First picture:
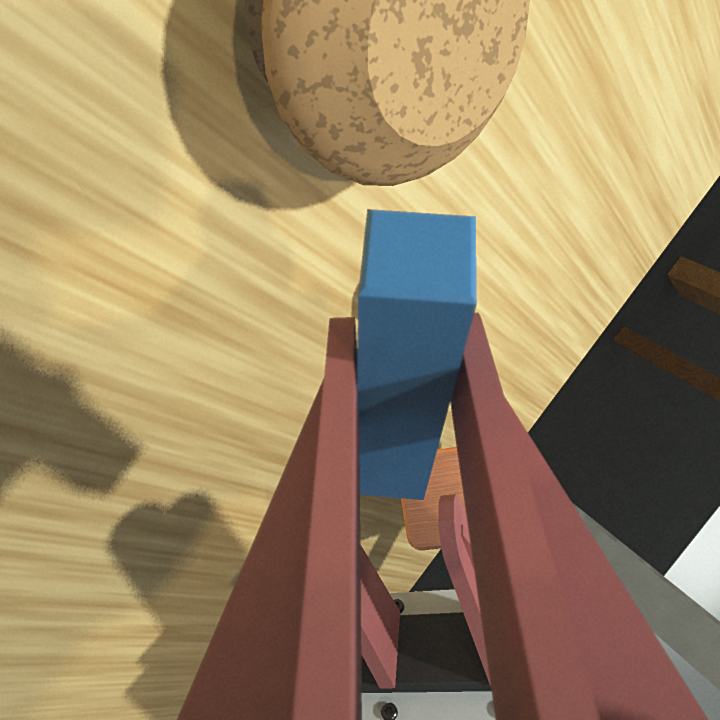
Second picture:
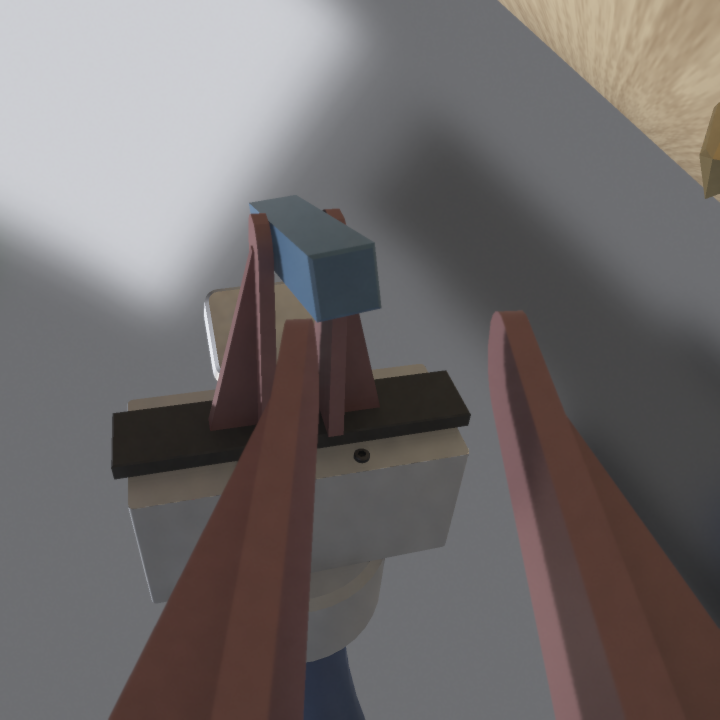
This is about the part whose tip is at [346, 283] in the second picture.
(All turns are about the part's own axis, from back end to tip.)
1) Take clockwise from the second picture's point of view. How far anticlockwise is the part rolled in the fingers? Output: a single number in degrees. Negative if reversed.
6
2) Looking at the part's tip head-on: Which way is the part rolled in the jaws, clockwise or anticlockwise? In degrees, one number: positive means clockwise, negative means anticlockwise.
-6
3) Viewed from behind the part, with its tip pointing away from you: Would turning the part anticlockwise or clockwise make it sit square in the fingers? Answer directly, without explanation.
Anticlockwise
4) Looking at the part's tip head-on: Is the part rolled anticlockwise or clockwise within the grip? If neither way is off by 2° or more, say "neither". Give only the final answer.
Anticlockwise
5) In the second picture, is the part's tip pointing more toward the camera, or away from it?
Toward
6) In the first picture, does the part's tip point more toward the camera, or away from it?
Away
